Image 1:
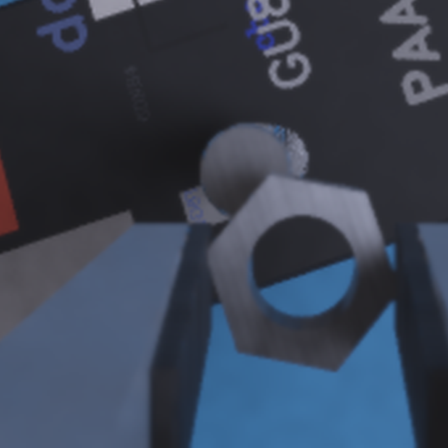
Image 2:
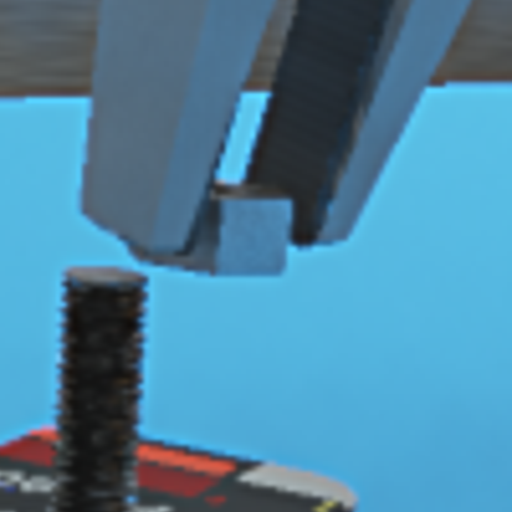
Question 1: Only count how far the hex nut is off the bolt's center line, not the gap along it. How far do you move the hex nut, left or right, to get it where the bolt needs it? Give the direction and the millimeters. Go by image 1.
6.0 mm left

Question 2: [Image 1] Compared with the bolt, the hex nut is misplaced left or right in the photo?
Right

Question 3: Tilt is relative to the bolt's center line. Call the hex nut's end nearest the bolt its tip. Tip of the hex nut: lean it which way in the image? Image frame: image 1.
Right

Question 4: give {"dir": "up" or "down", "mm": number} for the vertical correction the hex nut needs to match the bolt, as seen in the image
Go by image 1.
{"dir": "up", "mm": 8.6}

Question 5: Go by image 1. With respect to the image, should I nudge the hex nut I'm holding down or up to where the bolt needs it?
up
